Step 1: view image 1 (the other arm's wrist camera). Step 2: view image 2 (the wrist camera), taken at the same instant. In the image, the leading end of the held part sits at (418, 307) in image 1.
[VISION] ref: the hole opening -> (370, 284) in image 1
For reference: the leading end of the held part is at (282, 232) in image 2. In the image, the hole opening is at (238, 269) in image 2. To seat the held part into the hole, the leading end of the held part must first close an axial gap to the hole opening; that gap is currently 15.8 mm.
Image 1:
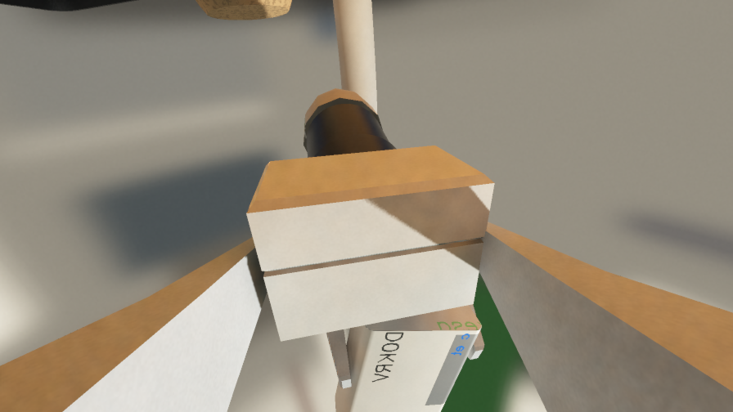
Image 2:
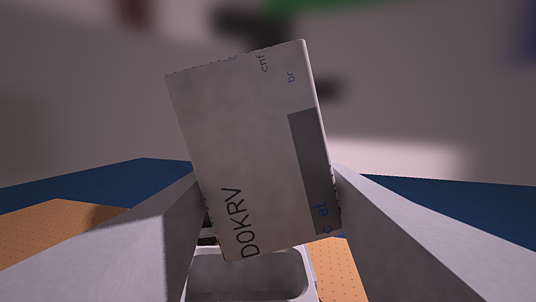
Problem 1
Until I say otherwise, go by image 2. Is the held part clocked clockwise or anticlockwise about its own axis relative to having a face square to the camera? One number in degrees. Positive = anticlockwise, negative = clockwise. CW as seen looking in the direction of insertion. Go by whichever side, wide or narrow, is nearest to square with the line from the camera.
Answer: -3

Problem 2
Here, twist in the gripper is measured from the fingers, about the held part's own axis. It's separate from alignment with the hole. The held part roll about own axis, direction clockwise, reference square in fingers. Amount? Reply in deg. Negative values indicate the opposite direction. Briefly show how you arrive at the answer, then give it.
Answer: Across its leading end, its midline runs from (227, 247) to (337, 218)
Square in the fingers, that would run from (227, 246) to (338, 219)
So it's rolled about 2° anticlockwise
Answer: -2

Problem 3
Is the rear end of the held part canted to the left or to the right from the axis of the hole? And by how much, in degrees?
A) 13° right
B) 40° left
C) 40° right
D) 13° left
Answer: D
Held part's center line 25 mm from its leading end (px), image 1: (403, 351)
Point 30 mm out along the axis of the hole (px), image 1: (373, 340)
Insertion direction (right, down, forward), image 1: [-0.04, -0.89, -0.45]
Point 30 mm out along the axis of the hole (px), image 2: (234, 201)
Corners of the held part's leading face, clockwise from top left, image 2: (230, 232), (329, 207), (348, 232), (222, 265)
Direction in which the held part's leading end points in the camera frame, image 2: [0.25, 0.95, 0.16]
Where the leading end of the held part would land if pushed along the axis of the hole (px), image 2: (282, 267)
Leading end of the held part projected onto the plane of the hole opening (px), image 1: (420, 276)
